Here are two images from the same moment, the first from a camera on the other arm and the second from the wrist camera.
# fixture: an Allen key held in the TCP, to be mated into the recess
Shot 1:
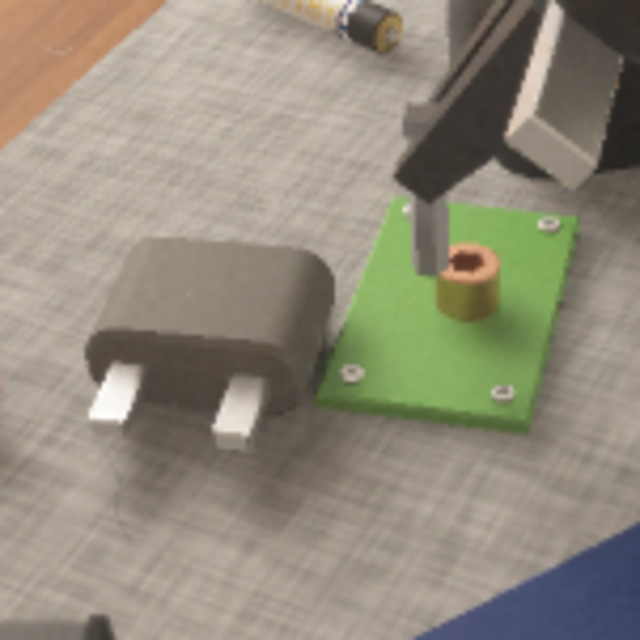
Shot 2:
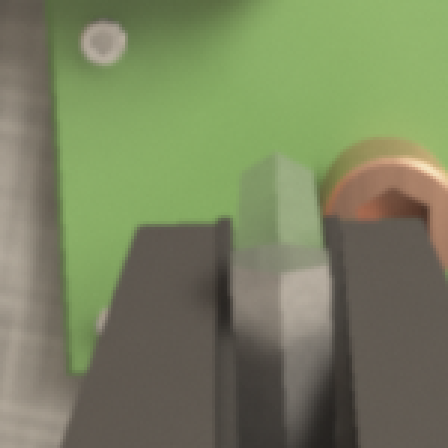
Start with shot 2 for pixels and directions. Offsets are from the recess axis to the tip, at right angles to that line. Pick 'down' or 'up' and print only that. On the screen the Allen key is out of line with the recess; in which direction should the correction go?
down
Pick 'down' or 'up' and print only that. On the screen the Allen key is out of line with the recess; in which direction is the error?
up
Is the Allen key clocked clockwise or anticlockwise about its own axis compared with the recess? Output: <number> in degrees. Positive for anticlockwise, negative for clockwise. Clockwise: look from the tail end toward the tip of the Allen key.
0.0
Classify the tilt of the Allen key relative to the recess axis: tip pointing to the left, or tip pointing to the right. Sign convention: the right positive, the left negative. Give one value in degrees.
0.0
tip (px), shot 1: (430, 267)
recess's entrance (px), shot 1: (467, 261)
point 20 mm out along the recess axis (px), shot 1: (466, 171)
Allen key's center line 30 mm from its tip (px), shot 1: (427, 126)
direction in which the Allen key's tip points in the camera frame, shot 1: [0.03, 0.75, 0.66]
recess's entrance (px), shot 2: (394, 227)
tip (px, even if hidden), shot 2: (276, 191)
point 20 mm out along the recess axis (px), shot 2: (418, 300)
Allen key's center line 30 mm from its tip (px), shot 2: (281, 306)
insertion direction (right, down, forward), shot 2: [0.12, -0.13, 0.98]
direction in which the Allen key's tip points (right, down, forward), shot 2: [0.12, -0.13, 0.98]
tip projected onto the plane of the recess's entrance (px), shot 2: (276, 176)
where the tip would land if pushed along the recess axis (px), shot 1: (430, 291)
